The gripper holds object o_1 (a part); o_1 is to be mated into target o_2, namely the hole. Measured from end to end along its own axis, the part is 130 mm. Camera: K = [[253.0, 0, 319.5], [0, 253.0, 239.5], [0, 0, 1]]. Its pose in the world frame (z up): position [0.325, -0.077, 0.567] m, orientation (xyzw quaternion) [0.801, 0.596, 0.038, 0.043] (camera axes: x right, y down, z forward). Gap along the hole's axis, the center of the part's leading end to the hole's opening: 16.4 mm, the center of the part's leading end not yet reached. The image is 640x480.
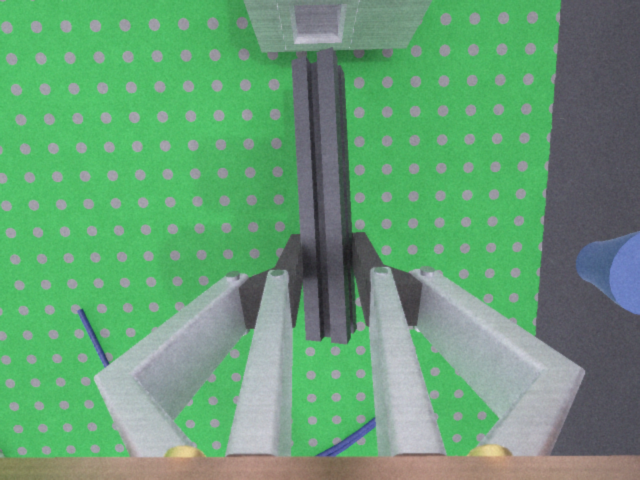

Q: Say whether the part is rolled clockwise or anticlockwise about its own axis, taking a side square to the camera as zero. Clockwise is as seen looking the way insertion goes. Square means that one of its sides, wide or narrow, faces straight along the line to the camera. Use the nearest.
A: Anticlockwise
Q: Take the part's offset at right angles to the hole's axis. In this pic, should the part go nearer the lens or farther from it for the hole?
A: Nearer
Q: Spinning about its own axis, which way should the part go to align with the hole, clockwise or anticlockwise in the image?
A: It should go clockwise.
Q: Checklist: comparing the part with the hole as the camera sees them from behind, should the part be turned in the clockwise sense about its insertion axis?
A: Yes
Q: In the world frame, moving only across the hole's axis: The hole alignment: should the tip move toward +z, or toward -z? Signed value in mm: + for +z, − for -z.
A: +3.1
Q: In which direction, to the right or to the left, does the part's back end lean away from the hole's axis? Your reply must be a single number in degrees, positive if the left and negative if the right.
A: -1
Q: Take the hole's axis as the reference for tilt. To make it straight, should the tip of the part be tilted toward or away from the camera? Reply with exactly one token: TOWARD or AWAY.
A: TOWARD
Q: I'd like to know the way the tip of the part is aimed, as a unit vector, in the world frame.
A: [-0.97, 0.24, -0.10]
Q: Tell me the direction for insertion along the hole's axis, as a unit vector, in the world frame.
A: [-0.97, 0.26, 0.00]
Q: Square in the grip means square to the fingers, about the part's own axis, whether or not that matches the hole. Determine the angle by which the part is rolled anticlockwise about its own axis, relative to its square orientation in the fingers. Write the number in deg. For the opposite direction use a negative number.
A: +19
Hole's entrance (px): (318, 25)
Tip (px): (319, 67)
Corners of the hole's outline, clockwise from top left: (294, 9), (341, 7), (338, 40), (297, 41)
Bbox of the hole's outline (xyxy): [294, 7, 341, 41]
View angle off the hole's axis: 56°
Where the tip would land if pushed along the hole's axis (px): (318, 30)
